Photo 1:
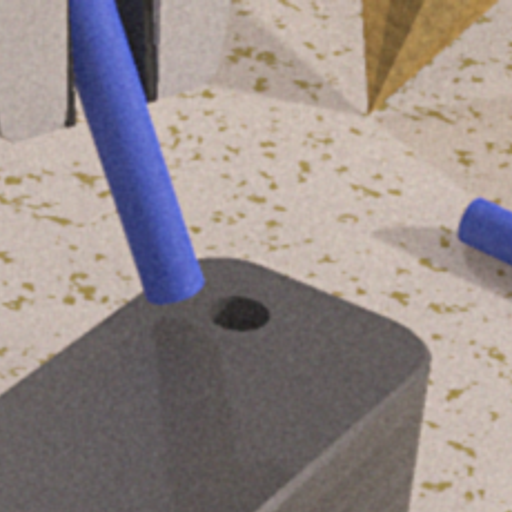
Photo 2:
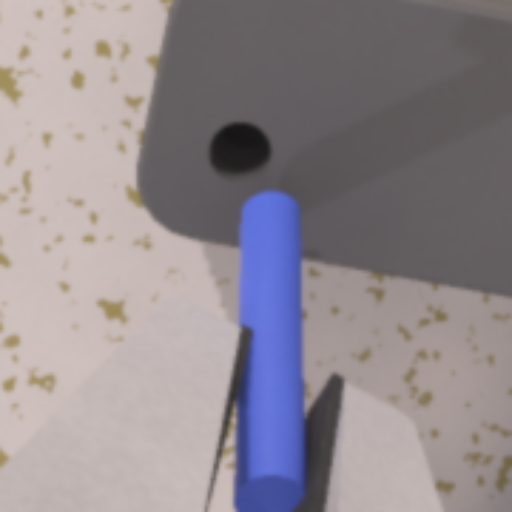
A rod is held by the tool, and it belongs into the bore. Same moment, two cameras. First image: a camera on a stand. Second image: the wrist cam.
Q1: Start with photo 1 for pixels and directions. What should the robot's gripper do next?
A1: Swing the rod's rear end 21° right and 5° towards the camera, pivoting on its tip. Move the rod 5.6 mm right and 1.1 mm away from the camera. Then push it straight in.
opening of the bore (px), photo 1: (238, 313)
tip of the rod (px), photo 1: (174, 289)
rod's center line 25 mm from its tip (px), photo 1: (85, 19)
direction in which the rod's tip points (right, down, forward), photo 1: [0.24, 0.82, 0.52]
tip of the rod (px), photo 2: (270, 214)
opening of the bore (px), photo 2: (240, 152)
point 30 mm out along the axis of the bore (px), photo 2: (216, 271)
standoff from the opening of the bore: 2.5 mm
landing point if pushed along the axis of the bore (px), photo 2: (271, 205)
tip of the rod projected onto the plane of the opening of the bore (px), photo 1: (172, 314)

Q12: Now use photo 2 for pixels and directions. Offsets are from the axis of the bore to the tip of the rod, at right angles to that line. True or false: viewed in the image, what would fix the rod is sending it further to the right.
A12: False

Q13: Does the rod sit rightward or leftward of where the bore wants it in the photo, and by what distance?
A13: Rightward, 3.5 mm
